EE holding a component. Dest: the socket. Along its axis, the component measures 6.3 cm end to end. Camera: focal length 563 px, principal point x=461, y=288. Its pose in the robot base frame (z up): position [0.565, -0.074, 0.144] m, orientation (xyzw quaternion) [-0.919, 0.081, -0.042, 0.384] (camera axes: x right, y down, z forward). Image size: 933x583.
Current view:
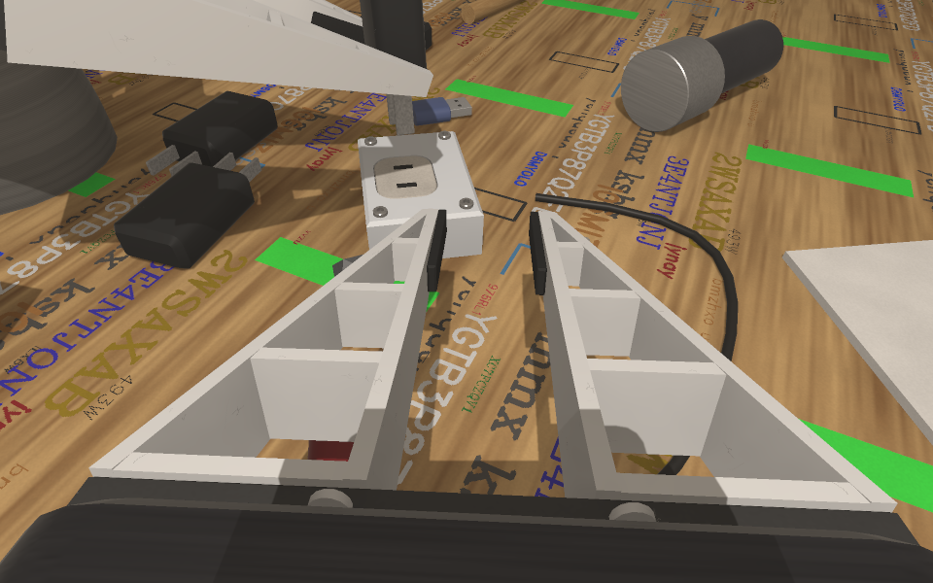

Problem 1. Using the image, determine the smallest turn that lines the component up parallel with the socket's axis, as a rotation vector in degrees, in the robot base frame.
[10, 1, 0]

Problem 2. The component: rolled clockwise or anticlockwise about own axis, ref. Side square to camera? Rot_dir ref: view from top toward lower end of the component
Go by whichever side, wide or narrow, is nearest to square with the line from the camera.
Anticlockwise

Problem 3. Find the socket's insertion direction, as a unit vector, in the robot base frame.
[0.00, 0.00, -1.00]

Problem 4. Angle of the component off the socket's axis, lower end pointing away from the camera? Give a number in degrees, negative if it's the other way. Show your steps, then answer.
If it were straight, the component would be seen about 61° from end-on
It's seen about 72° from end-on
Its top leans 72 - 61 = 11° further from the camera, so its lower end points nearer to the camera
Answer: -11

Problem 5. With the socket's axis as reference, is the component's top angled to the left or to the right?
Left

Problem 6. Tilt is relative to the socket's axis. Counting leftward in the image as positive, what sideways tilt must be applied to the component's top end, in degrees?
-2°
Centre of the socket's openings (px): x=405, y=175
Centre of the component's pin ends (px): x=401, y=128
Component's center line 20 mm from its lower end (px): x=396, y=72
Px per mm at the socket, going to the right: 2.6
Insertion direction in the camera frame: [-0.02, 0.71, 0.70]
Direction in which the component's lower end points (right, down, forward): [0.03, 0.82, 0.57]
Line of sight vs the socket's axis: 57 degrees
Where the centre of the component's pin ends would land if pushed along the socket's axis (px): x=404, y=175
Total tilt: 11 degrees
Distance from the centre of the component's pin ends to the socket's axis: 0.6 mm
